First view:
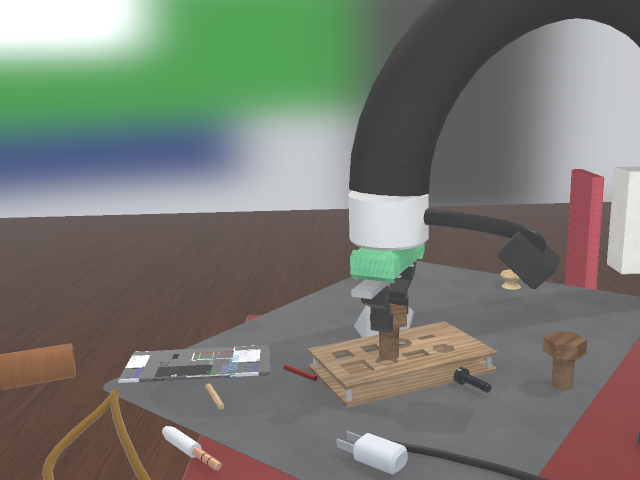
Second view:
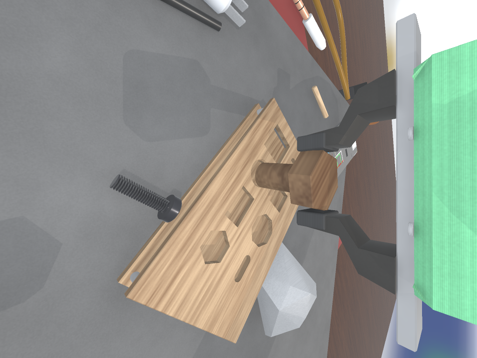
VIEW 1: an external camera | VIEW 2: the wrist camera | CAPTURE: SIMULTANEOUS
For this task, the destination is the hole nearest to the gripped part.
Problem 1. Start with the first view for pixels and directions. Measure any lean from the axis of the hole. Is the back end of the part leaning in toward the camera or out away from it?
away
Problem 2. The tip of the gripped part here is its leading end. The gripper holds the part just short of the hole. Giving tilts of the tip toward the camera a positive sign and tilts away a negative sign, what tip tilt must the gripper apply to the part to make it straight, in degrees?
-5°
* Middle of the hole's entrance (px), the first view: (386, 360)
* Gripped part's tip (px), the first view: (388, 356)
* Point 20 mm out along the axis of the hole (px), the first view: (386, 339)
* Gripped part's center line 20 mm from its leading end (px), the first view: (389, 335)
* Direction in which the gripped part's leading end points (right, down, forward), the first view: [0.00, 0.99, 0.16]
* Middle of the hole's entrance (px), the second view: (260, 173)
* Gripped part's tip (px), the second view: (263, 175)
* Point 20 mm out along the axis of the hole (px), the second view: (283, 173)
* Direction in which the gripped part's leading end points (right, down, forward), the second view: [-0.67, -0.10, 0.74]
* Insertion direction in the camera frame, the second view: [-0.67, -0.02, 0.74]
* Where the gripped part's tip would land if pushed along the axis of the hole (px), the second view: (259, 175)
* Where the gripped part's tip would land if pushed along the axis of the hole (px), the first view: (388, 360)
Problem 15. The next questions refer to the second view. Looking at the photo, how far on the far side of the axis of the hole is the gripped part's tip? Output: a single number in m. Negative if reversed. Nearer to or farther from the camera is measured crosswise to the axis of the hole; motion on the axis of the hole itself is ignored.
-0.0012
